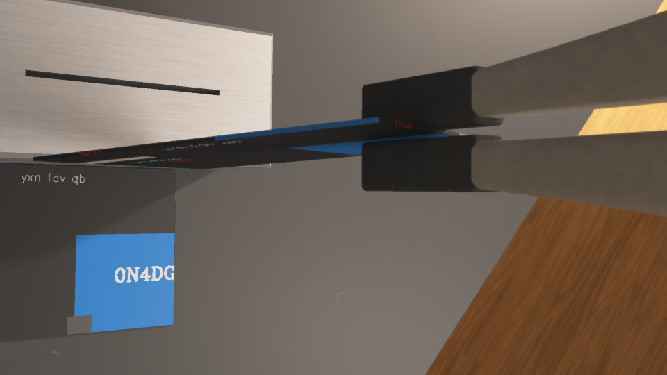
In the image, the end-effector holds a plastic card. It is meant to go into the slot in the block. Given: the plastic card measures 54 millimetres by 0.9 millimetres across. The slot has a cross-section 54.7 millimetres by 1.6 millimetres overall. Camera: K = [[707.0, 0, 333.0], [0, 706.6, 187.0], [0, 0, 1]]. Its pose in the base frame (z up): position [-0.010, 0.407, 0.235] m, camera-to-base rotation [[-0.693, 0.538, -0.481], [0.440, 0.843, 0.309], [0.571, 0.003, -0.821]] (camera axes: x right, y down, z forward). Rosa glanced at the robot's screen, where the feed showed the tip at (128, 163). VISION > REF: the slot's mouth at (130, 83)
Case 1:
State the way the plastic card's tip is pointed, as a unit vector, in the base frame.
[0.36, -0.17, -0.92]

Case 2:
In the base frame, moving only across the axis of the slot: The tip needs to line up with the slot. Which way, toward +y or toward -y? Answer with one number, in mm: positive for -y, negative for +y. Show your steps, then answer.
Move toward the bottom of the picture ≈ -20.4 mm, along [0.30, 0.95, 0.00]
Move away from the viewer ≈ 12.8 mm, along [-0.95, 0.30, 0.00]
y: -20.4 × 0.95 + 12.8 × 0.3 = -15.5 mm
So: 15.5

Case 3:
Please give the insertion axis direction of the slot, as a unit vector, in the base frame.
[0.00, 0.00, -1.00]

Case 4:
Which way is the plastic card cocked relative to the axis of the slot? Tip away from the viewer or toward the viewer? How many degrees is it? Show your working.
If it were straight, the plastic card would be seen about 19° from end-on
It's seen about 42° from end-on
Its tail end leans 42 - 19 = 23° away from the viewer, so its tip points toward the viewer
So: toward, 23°

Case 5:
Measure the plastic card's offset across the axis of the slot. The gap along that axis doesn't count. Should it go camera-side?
No.

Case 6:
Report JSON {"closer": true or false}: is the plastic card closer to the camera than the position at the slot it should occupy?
{"closer": true}

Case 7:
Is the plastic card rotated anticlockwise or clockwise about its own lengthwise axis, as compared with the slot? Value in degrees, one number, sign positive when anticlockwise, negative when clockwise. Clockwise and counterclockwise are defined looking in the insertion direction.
1

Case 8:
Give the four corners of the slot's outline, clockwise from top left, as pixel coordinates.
(28, 70), (217, 89), (217, 95), (28, 76)

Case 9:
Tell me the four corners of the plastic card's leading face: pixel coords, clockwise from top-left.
(38, 157), (199, 165), (199, 169), (38, 161)

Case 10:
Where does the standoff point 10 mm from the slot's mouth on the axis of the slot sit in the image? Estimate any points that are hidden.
(142, 79)

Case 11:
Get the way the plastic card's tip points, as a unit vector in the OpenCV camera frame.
[-0.85, 0.05, 0.53]

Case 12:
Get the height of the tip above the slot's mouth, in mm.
19.8 mm

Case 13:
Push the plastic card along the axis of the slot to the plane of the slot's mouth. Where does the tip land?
(104, 165)

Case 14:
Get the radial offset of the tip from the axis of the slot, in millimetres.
24.1 mm
